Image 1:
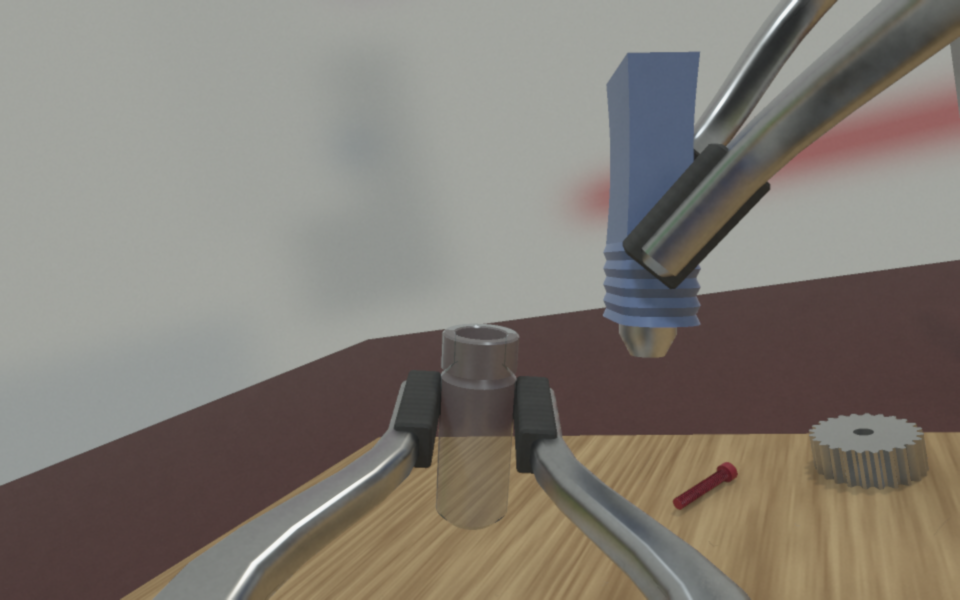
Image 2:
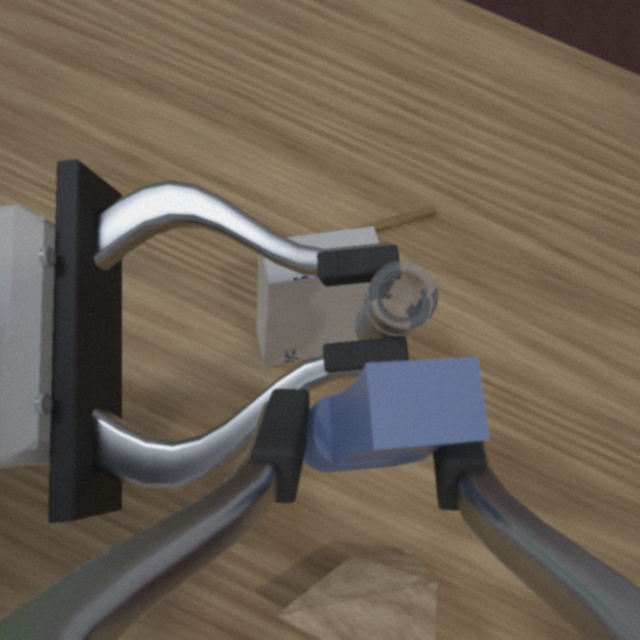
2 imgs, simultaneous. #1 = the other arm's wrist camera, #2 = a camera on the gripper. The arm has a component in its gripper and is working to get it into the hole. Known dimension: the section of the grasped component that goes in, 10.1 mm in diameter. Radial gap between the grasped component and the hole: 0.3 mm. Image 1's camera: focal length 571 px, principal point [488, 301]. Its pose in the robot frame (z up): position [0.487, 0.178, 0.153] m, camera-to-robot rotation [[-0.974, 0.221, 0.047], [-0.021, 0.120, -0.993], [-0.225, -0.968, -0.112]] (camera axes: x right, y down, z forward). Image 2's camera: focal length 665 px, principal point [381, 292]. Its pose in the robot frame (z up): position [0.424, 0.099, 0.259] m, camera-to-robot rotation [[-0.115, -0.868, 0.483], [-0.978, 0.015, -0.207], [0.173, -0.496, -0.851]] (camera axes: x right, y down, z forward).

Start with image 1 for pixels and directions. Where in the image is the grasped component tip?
[647, 354]
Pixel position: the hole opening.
[481, 332]
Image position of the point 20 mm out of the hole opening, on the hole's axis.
[486, 234]
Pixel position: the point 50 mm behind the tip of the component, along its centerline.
[649, 72]
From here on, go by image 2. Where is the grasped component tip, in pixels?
[353, 438]
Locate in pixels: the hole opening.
[404, 294]
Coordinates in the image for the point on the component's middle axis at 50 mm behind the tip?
[426, 402]
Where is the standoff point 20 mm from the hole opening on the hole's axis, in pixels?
[419, 270]
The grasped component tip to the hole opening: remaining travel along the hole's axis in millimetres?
1.1 mm
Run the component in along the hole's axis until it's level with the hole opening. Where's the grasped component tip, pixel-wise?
[353, 438]
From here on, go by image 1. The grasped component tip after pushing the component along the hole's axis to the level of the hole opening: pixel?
[646, 360]
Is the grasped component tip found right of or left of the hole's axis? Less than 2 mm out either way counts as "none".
Right
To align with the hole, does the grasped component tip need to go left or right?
Left
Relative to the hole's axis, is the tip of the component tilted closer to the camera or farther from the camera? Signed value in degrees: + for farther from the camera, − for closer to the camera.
-7
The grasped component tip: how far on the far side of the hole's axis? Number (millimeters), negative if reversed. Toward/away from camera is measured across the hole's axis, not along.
-9.2
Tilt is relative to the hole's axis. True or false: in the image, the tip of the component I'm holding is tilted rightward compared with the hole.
True
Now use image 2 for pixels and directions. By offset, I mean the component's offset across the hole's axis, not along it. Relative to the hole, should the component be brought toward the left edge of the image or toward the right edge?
It should be brought toward the right edge.
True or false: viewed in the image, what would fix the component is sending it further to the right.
True
